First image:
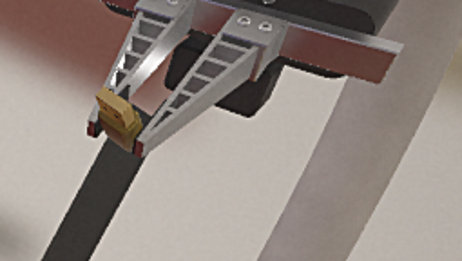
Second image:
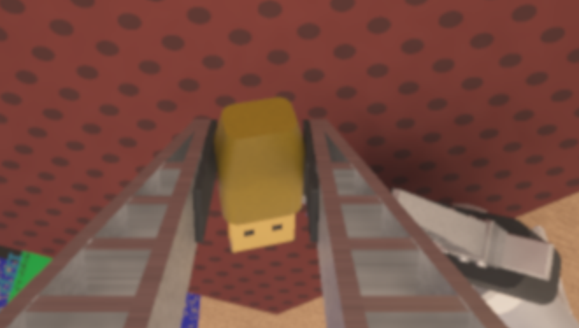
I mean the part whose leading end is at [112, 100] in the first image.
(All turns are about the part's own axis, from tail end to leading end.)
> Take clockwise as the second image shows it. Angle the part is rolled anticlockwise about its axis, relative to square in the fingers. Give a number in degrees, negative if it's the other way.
13

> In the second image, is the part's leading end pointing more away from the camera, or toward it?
away
